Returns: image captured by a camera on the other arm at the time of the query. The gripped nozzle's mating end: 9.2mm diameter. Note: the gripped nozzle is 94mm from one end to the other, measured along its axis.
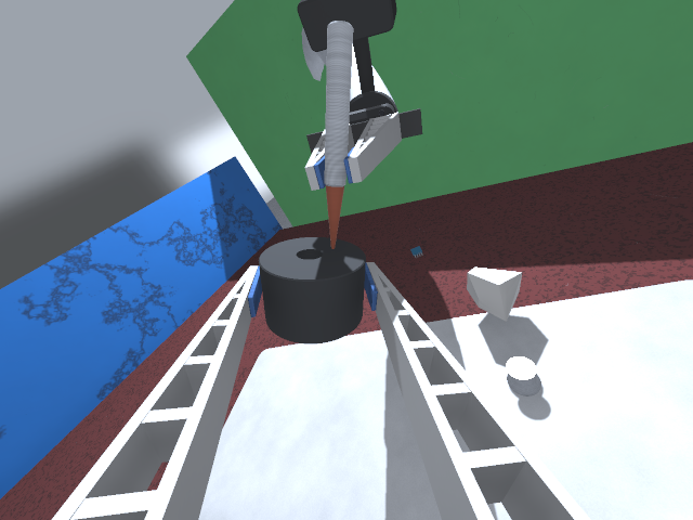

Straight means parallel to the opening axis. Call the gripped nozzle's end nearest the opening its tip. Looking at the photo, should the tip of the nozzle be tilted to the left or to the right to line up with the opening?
To the right.
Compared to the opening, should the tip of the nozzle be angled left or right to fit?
Right.
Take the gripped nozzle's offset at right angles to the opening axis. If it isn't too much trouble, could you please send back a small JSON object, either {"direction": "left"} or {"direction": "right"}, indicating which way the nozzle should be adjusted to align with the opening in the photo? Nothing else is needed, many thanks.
{"direction": "left"}
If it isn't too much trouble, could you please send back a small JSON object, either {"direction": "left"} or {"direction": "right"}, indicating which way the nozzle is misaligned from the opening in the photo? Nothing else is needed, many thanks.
{"direction": "right"}
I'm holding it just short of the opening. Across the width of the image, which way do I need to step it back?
To the left.
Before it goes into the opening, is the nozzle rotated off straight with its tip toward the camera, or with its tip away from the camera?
It's rotated with its tip toward the camera.
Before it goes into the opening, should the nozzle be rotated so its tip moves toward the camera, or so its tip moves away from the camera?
It should be rotated so its tip moves away from the camera.
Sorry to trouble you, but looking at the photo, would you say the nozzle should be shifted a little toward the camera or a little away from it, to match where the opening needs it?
toward
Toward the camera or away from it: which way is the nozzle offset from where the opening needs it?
Away
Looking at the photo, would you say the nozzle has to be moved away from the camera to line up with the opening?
No
